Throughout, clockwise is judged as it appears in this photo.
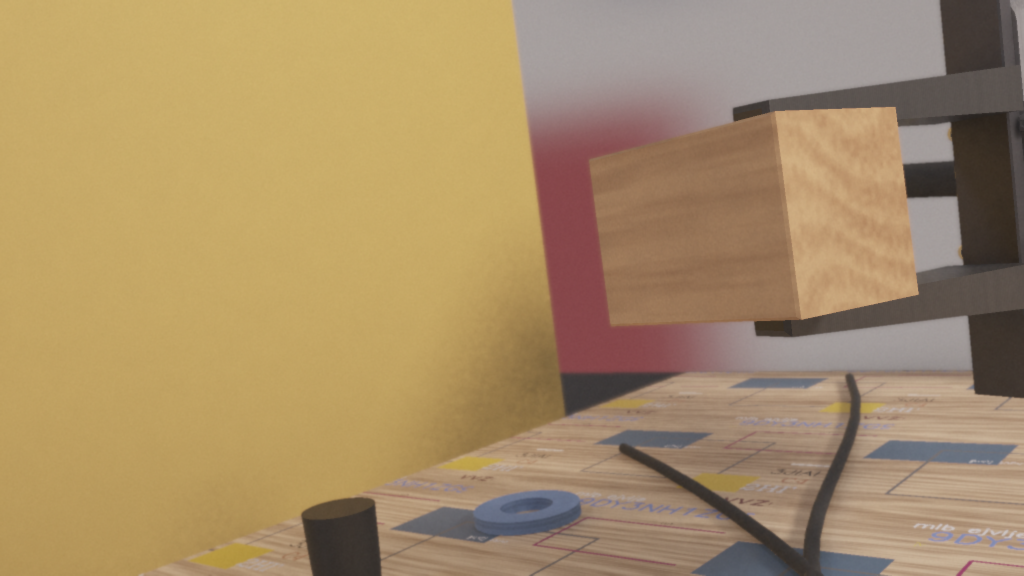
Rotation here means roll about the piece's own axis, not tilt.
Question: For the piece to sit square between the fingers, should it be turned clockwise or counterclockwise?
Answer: Clockwise
